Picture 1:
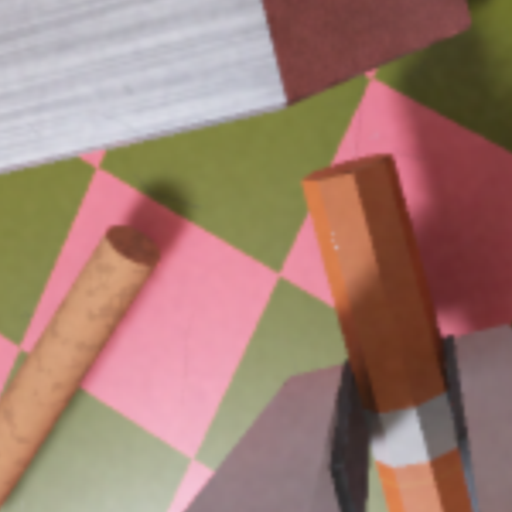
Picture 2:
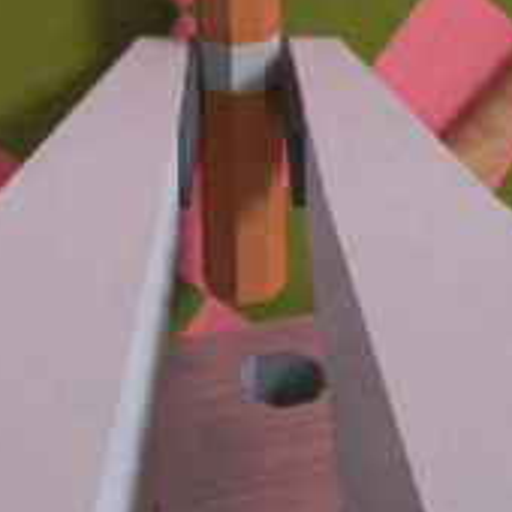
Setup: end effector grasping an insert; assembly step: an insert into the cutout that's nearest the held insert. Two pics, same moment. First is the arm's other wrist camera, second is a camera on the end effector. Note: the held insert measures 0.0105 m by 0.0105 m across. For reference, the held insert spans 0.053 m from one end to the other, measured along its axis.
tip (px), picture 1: x=347, y=165
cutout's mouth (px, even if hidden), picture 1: x=279, y=78
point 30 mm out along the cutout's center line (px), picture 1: x=341, y=326
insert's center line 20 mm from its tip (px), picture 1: x=390, y=329
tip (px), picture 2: x=244, y=282
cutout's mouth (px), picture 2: x=283, y=377
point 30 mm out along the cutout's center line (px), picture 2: x=281, y=153
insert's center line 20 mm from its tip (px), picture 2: x=240, y=134
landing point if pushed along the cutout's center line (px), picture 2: x=245, y=371
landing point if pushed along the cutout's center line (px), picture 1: x=322, y=66
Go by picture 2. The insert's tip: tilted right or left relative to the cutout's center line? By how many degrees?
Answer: 1° right
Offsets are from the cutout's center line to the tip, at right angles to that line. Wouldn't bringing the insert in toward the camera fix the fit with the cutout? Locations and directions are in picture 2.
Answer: Yes
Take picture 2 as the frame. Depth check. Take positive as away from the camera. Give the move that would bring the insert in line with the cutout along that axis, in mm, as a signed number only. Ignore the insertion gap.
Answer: -1
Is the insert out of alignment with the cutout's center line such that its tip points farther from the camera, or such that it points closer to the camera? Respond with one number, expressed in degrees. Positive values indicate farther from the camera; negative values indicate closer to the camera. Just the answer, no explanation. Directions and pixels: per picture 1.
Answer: 1
